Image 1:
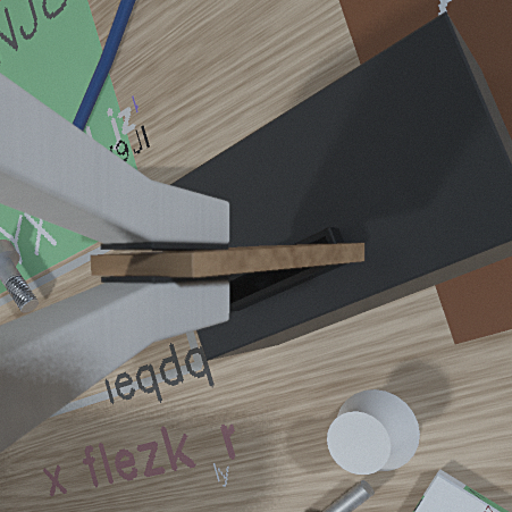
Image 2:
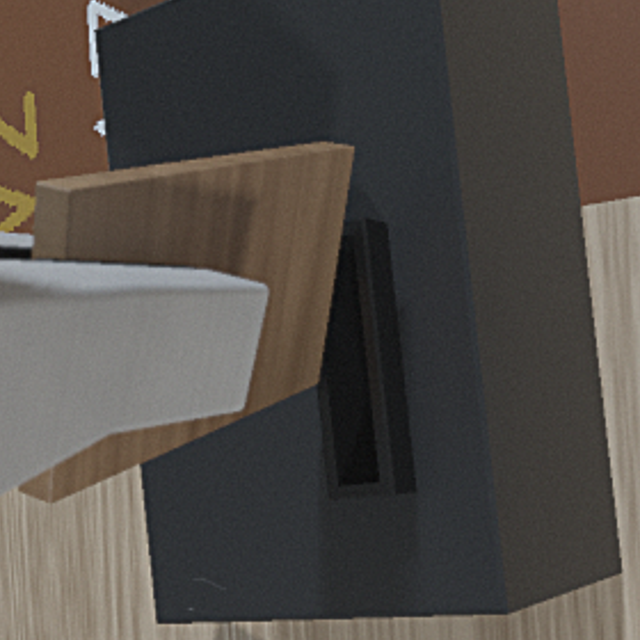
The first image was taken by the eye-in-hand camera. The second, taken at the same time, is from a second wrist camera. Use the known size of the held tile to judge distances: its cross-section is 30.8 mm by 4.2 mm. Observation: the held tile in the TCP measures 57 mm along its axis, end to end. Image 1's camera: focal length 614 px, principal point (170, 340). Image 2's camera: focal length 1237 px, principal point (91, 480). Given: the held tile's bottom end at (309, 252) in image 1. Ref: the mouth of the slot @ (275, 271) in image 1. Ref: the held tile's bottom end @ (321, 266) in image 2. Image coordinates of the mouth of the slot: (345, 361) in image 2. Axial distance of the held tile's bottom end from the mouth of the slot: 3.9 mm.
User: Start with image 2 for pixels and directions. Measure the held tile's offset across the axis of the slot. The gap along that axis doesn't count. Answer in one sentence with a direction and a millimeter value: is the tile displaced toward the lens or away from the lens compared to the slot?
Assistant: It is displaced 3.5 mm away from the lens.
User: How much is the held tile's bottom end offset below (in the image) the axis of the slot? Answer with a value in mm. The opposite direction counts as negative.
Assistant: -11.8
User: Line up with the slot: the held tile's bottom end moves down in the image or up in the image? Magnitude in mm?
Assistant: down, 11.8 mm
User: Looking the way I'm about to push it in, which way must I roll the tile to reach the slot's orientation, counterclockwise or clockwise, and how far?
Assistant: Counterclockwise, 23°.
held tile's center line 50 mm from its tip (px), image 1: (163, 263)
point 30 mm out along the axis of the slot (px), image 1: (218, 271)
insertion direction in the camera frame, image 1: [0.57, -0.09, 0.81]
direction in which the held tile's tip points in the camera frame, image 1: [0.74, -0.14, 0.66]
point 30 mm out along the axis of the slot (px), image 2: (222, 353)
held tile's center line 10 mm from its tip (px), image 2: (283, 277)
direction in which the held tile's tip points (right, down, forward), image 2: [0.60, -0.27, 0.75]
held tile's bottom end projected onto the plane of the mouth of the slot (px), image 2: (335, 268)
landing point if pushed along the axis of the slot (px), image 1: (315, 253)
